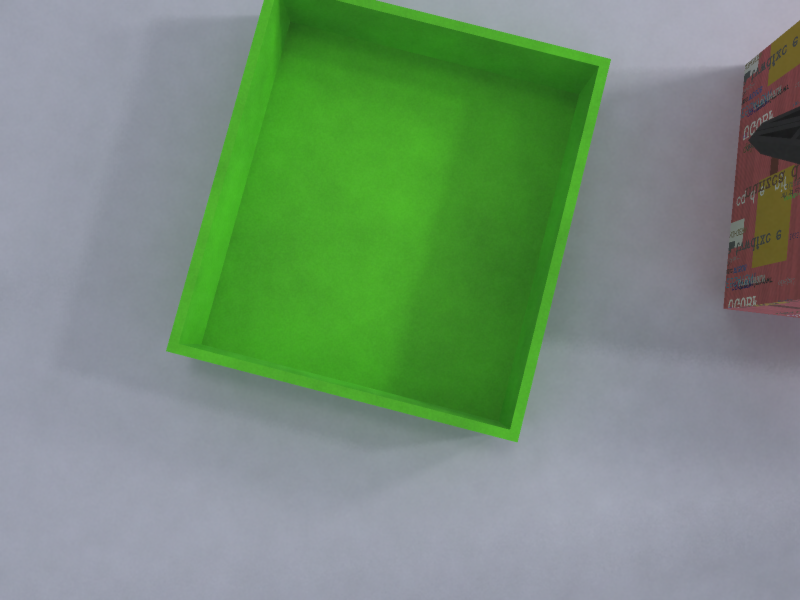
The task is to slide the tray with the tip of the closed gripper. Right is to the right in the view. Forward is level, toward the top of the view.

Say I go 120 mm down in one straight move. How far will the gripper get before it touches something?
All the way
